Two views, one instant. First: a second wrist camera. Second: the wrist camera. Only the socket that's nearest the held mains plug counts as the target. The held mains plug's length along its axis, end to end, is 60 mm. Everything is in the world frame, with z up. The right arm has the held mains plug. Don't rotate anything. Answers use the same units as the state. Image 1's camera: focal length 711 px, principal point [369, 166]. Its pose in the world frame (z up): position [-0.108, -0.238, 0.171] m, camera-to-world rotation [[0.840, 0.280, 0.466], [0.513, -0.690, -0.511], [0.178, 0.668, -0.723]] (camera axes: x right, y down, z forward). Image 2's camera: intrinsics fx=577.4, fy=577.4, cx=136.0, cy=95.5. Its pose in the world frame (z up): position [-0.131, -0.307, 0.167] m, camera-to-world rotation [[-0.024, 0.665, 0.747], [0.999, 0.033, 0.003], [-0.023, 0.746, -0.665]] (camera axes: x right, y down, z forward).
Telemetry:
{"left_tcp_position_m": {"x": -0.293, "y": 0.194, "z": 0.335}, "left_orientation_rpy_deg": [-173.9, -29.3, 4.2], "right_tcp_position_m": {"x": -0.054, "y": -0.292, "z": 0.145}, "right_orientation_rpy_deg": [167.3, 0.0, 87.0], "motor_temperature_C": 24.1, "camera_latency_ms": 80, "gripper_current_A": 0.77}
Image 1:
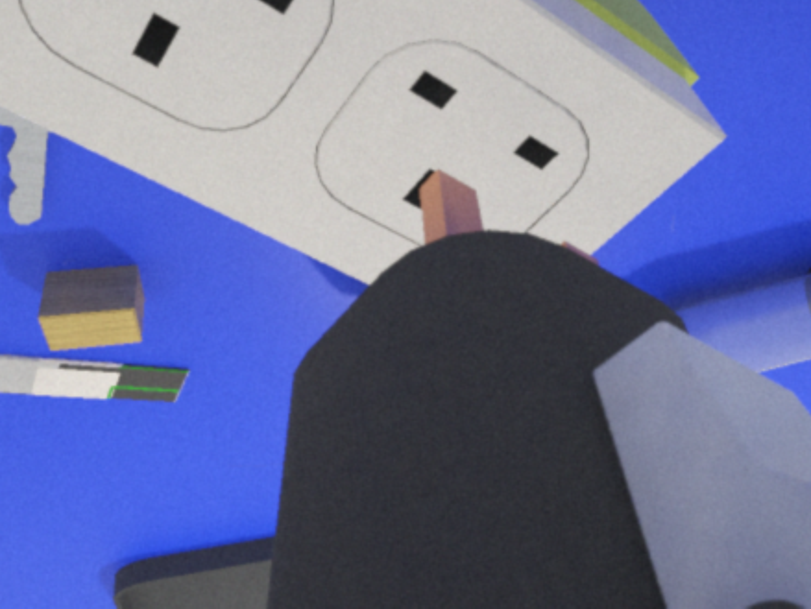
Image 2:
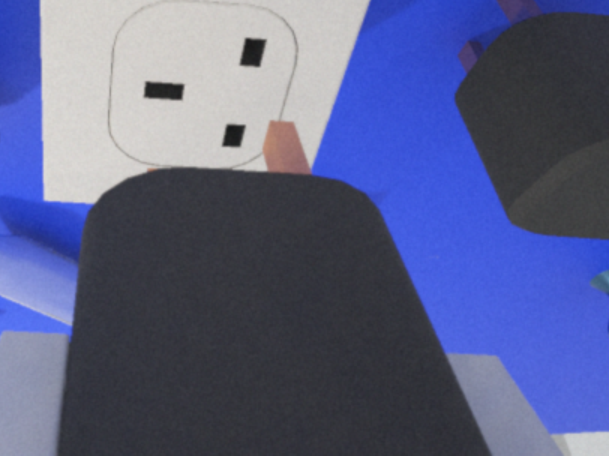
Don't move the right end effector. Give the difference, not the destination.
{"x": 0.000, "y": 0.000, "z": 0.000}

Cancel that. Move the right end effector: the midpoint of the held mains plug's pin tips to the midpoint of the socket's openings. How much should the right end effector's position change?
{"x": 0.005, "y": 0.000, "z": -0.025}
